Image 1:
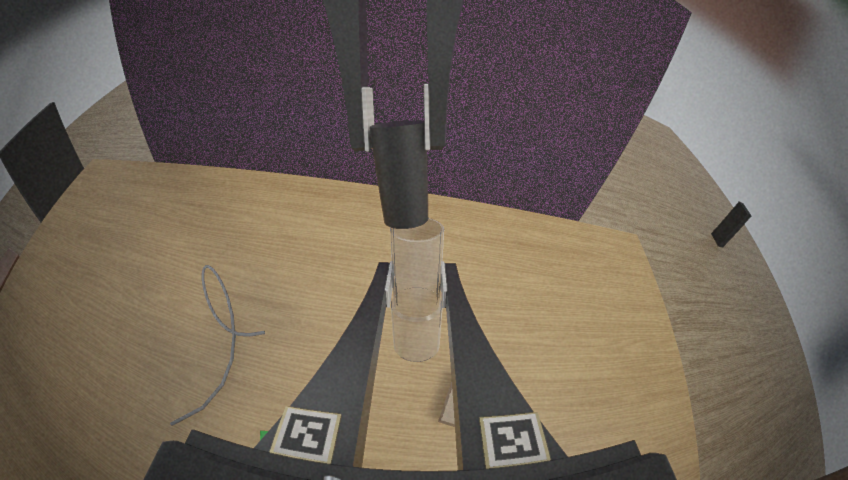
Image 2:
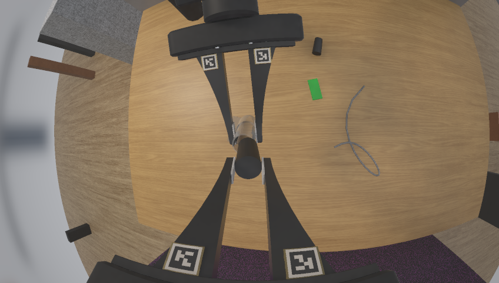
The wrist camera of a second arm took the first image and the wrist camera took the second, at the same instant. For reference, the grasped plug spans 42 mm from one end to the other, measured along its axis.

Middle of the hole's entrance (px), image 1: x=417, y=227
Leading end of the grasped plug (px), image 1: x=406, y=219
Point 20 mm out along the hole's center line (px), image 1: x=417, y=184
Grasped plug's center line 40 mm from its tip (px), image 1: x=398, y=127
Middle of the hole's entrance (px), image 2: x=243, y=144
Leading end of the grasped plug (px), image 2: x=247, y=146
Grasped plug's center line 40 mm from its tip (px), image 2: x=248, y=167
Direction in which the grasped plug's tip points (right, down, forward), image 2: [-0.01, -0.40, 0.92]
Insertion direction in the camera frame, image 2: [0.07, -0.37, 0.93]
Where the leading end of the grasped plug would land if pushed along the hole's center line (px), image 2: x=248, y=144
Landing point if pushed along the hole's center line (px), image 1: x=406, y=227
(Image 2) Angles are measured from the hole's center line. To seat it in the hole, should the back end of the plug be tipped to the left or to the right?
left
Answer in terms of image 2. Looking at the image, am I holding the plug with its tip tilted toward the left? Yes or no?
Yes
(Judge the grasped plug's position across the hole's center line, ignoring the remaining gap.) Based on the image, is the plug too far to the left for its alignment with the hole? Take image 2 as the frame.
No
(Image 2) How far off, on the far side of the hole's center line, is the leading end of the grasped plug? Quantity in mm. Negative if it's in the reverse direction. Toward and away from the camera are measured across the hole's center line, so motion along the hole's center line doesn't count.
-1
